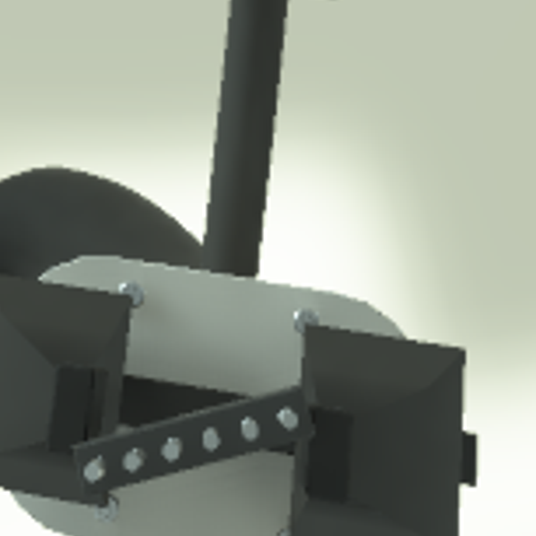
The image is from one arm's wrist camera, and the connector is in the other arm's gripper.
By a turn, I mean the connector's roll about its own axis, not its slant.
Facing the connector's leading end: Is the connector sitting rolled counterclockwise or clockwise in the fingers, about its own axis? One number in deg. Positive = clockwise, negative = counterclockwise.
-22.4

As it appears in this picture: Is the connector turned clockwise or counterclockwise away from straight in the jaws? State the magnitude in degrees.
22.4° counterclockwise

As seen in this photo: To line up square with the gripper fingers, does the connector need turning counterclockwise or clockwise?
Clockwise
